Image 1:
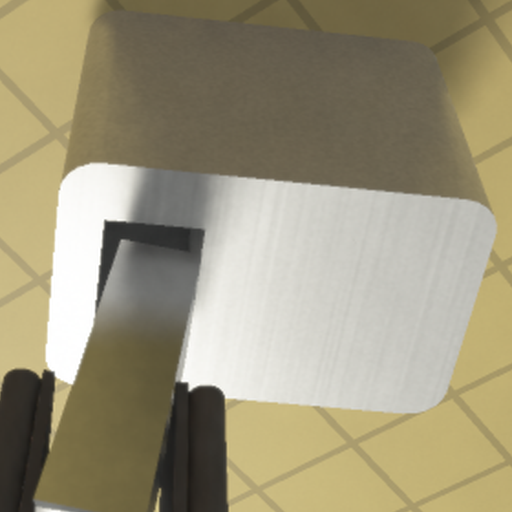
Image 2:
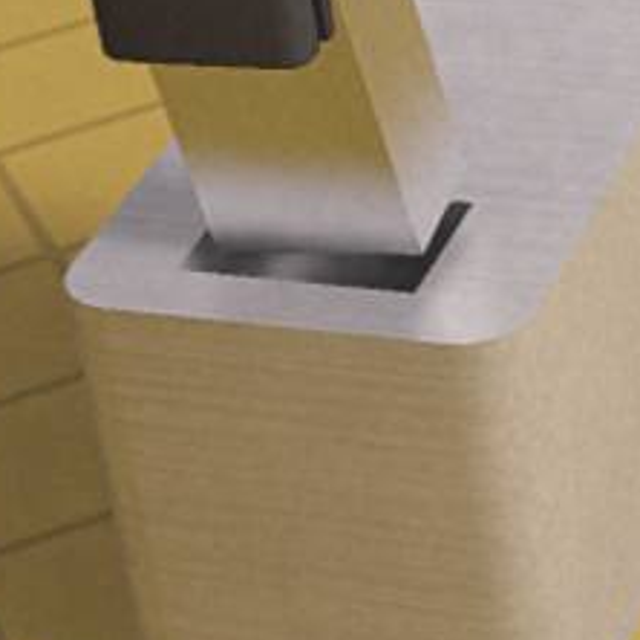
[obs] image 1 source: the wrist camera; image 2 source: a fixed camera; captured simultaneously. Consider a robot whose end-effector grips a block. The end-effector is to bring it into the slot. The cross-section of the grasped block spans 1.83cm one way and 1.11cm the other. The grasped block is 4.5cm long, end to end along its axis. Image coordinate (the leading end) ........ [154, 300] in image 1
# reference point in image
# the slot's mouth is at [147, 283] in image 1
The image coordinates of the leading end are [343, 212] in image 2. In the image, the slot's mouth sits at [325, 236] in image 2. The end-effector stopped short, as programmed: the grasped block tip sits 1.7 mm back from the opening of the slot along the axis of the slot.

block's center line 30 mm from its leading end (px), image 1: [109, 467]
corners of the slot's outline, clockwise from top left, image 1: [103, 219], [205, 229], [187, 342], [91, 334]
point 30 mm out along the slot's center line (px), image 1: [135, 468]
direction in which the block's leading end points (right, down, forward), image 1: [0.13, -0.35, 0.93]
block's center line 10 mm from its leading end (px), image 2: [310, 115]
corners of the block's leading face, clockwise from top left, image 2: [270, 172], [462, 172], [421, 254], [225, 251]
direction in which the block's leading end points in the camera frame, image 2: [0.27, 0.77, 0.58]
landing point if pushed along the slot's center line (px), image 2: [346, 229]
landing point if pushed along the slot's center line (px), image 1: [154, 291]

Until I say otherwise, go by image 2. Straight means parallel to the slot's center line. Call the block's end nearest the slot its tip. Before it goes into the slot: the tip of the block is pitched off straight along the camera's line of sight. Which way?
Away from the lens

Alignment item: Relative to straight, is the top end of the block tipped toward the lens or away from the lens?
The top end is tipped 5° toward the lens.

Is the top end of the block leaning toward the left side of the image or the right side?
Left side

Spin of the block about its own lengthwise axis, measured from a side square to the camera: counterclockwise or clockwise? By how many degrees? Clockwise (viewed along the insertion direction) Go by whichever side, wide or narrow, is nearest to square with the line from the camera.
clockwise, 32°
